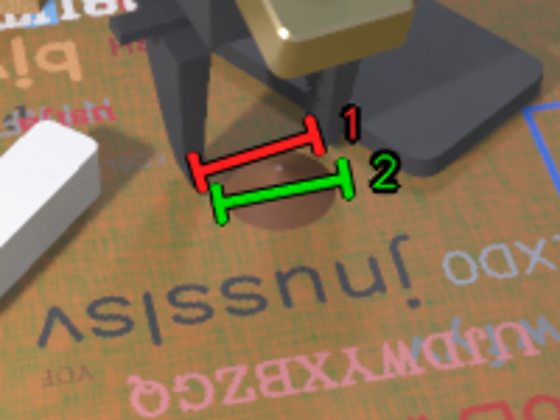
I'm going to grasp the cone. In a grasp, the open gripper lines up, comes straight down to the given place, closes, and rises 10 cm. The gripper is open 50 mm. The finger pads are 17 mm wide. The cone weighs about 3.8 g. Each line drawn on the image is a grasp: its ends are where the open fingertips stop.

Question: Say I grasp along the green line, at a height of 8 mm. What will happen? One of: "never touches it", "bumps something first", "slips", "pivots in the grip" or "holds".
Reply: slips
